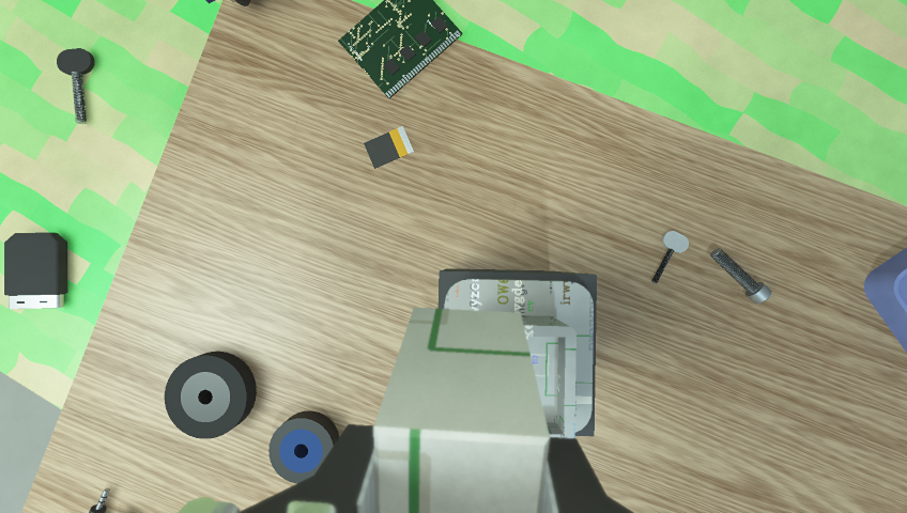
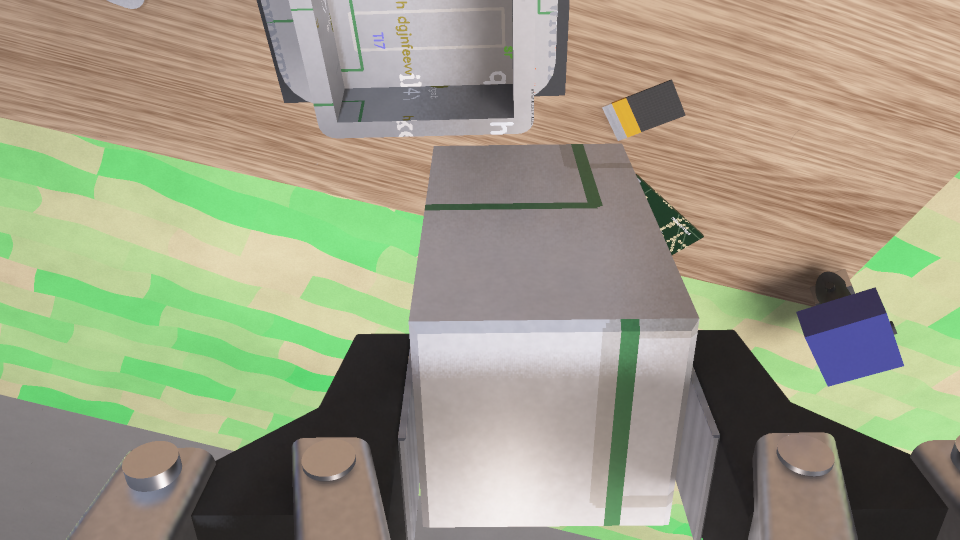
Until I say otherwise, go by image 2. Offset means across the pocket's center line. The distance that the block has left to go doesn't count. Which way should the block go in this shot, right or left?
It should go left.
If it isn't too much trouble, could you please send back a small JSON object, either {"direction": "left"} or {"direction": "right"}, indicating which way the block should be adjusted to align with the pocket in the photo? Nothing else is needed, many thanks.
{"direction": "left"}
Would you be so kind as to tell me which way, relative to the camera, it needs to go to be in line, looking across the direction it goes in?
Toward the camera
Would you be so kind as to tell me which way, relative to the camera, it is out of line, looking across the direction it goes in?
Away from the camera
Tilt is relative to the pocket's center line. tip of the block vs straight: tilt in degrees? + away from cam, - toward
+18°
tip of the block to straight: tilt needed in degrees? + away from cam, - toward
-18°
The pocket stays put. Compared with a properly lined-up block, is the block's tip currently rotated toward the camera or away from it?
The tip is rotated 18° away from the camera.
